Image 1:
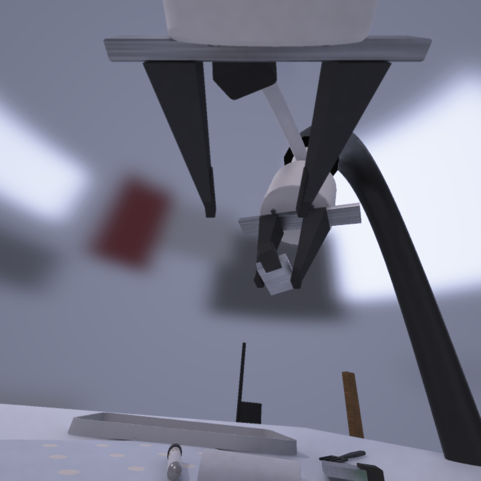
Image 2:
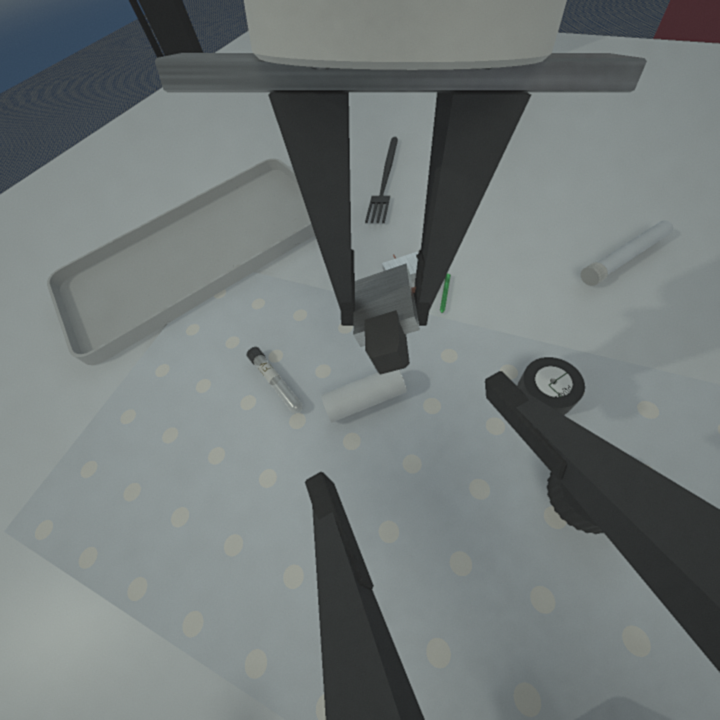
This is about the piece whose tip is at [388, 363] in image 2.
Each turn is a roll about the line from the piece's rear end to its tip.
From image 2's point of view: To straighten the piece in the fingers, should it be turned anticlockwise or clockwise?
clockwise
